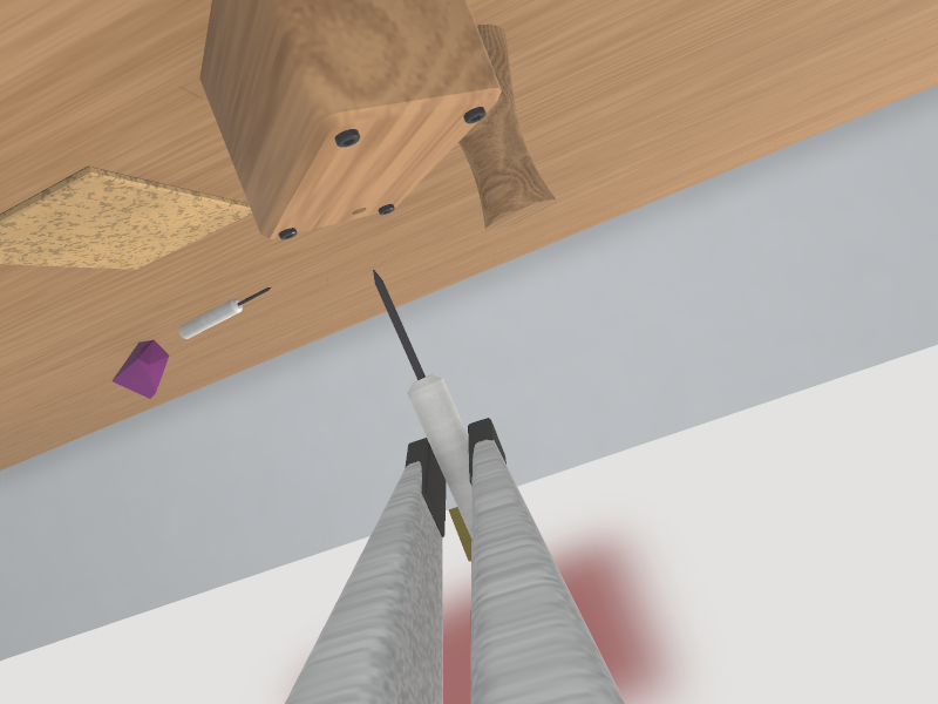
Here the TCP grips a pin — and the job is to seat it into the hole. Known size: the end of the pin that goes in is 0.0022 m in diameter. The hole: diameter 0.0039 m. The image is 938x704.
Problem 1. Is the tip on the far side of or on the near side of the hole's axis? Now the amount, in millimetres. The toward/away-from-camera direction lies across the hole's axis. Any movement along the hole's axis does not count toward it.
0.8 mm to the near side
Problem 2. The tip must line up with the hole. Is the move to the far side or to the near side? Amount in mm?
0.8 mm to the far side
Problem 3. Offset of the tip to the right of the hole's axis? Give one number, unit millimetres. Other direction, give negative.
-1.9
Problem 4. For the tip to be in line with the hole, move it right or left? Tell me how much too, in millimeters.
1.9 mm right
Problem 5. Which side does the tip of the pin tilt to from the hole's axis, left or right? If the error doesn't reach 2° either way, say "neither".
Left
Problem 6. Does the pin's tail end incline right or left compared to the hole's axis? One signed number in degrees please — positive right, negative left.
2.7
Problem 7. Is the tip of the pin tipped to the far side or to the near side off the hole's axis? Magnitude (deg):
0.0°
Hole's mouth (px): (359, 211)
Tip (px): (373, 269)
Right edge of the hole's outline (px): (366, 208)
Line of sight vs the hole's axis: 75.7°
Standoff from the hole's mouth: 15.0 mm
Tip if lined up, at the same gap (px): (380, 267)
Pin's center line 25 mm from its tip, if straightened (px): (410, 364)
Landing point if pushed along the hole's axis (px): (351, 213)
